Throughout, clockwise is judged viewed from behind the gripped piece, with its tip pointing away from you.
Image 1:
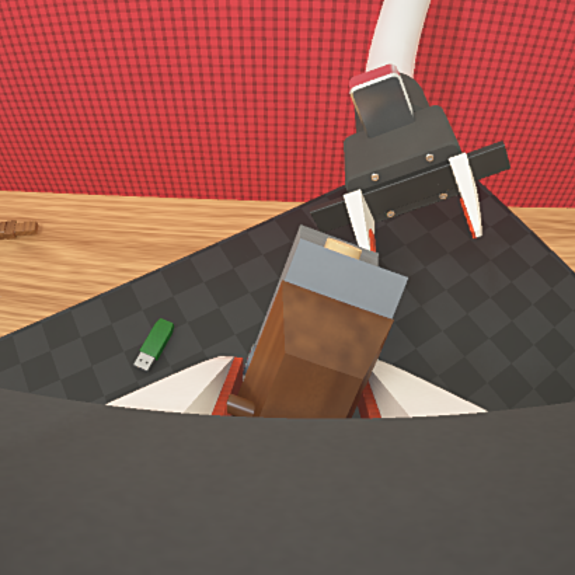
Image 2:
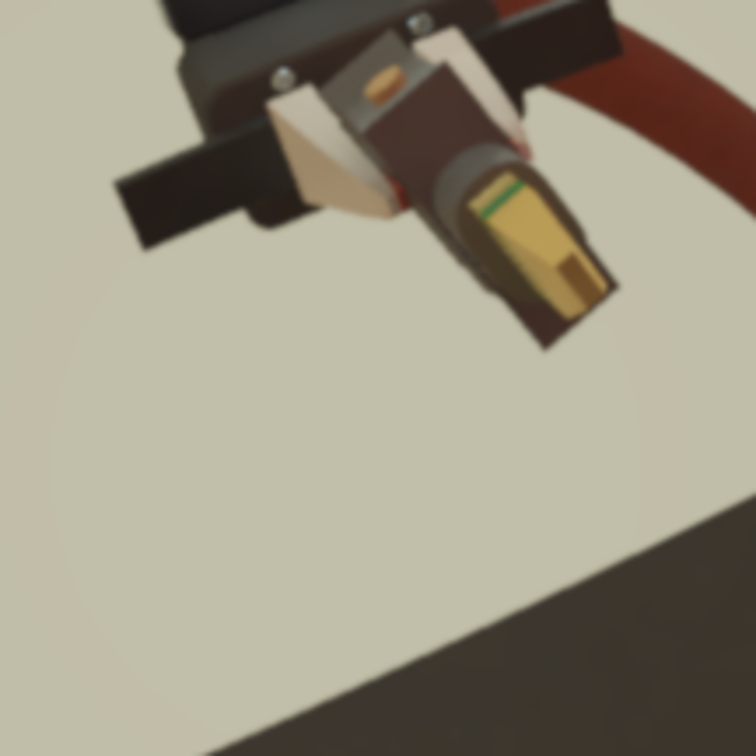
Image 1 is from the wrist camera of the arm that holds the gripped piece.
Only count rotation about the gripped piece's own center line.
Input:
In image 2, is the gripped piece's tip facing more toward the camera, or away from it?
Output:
Toward
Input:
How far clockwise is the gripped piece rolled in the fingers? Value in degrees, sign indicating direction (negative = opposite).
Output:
20
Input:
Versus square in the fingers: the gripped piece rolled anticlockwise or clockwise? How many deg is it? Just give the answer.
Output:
Clockwise, 20°
